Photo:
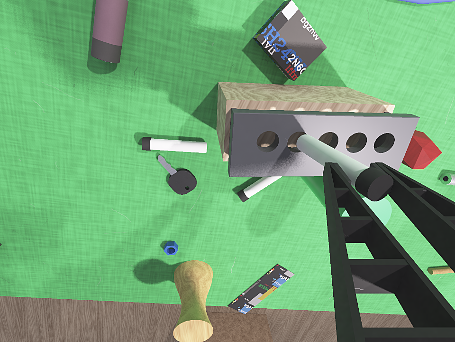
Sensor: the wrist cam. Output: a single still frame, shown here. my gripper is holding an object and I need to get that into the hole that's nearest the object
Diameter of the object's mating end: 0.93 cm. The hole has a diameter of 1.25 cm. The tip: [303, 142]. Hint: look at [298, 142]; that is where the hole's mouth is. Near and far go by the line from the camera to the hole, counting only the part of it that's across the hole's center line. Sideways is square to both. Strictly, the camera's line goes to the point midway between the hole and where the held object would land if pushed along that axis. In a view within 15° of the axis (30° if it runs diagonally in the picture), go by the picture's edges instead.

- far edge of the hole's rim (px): [304, 149]
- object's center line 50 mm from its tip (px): [375, 185]
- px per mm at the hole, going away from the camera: 1.6
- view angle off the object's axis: 38 degrees
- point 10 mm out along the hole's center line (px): [304, 149]
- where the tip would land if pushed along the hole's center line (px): [300, 139]
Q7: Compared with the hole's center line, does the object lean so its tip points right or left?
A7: left
